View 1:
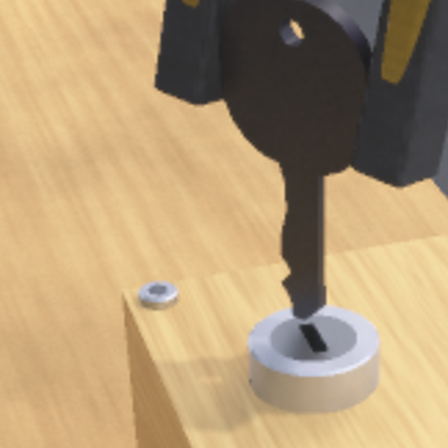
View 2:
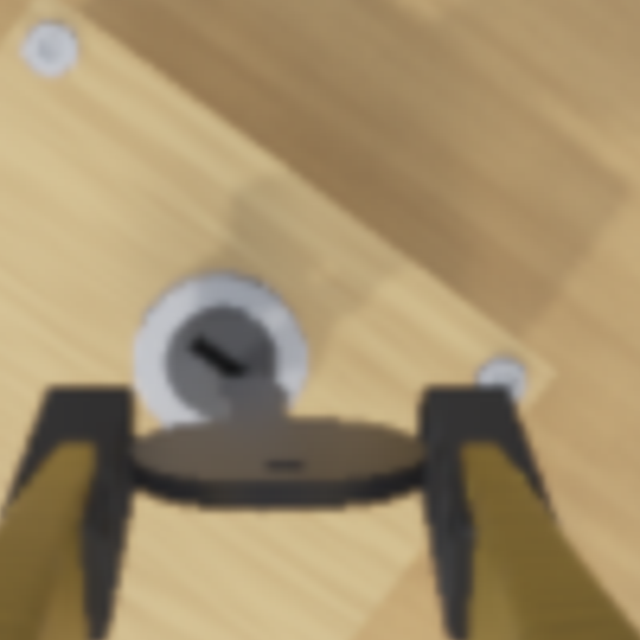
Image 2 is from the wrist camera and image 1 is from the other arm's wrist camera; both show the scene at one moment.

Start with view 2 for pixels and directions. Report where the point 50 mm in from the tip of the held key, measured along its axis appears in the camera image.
[284, 483]
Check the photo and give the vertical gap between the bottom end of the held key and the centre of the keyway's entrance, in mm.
1.6 mm
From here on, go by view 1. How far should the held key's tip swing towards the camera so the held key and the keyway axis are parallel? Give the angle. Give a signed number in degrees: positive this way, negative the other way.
1
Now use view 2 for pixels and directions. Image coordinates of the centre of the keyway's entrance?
[221, 362]
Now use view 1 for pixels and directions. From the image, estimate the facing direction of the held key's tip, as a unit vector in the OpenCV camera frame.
[0.01, 0.77, 0.64]
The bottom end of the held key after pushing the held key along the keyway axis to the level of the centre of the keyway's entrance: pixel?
[302, 324]
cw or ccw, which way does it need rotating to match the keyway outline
cw
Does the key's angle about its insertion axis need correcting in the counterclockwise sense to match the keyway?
No.
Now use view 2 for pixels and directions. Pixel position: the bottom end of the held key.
[254, 383]
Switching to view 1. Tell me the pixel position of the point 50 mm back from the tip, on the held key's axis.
[297, 25]
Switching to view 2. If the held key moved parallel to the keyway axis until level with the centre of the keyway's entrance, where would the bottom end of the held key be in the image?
[253, 380]
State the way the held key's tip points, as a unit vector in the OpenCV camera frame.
[-0.07, -0.15, 0.99]
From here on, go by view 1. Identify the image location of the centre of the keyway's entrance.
[313, 338]
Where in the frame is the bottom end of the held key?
[302, 316]
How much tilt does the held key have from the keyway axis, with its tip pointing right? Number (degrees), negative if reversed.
0
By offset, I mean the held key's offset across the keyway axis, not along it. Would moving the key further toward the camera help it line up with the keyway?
Yes
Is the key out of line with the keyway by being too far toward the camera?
No
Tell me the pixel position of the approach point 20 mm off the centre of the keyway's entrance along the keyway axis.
[311, 229]
